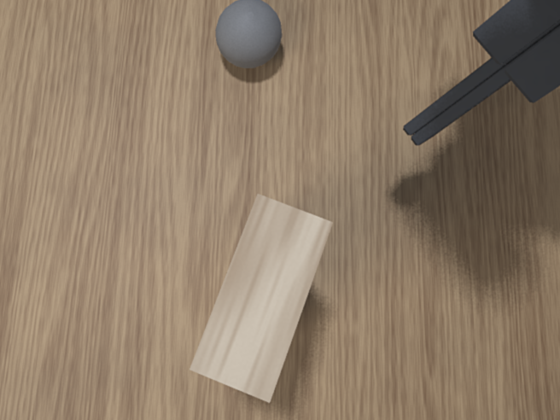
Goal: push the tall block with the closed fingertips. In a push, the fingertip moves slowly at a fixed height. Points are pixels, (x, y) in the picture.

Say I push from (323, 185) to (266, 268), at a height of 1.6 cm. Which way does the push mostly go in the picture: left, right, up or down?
down

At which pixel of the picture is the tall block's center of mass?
(251, 294)

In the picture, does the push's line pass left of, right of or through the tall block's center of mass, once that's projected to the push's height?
Through it

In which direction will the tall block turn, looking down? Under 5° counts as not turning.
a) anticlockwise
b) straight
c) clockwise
b
